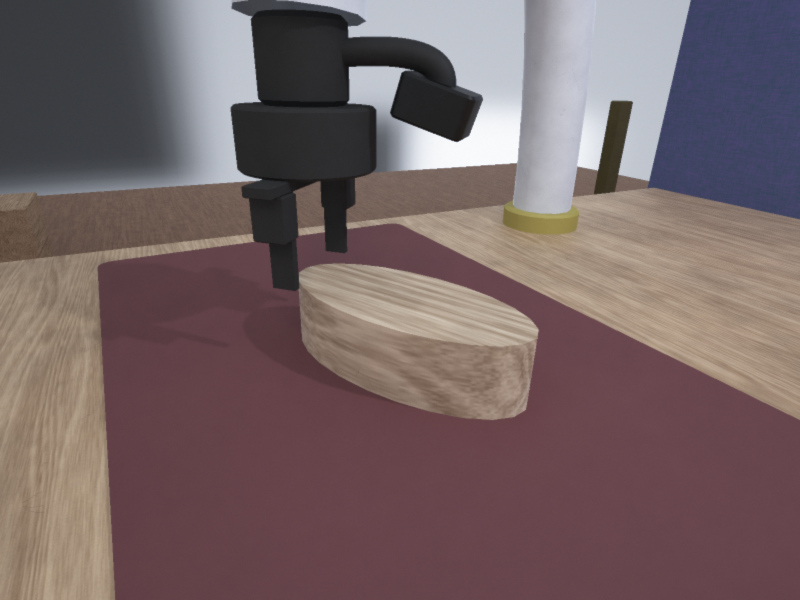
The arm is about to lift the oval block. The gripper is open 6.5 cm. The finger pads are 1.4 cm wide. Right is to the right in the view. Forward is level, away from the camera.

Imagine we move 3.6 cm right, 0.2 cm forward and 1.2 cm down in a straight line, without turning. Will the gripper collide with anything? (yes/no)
yes
